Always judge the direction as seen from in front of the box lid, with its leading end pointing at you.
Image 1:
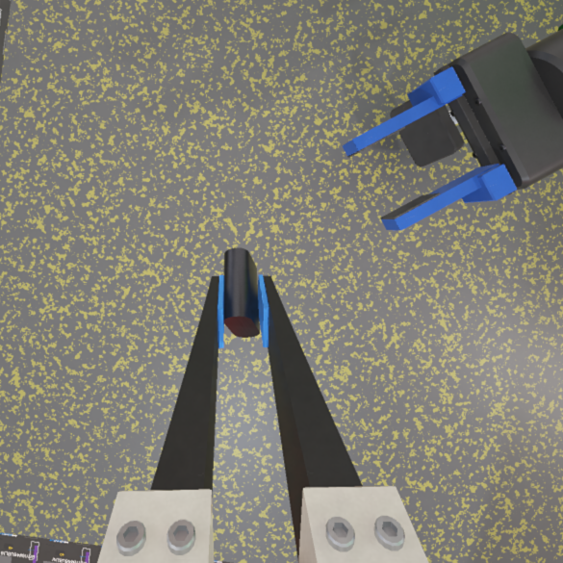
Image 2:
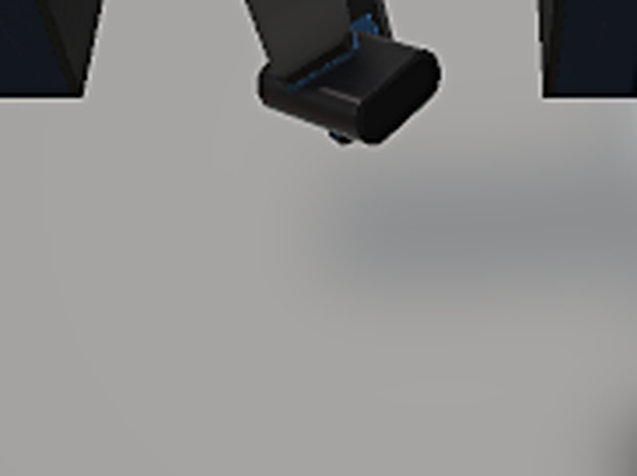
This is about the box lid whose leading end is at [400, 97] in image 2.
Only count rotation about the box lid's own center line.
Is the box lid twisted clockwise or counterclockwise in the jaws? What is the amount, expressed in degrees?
clockwise, 17 deg

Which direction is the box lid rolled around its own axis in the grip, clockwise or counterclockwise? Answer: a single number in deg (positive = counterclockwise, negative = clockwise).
-17
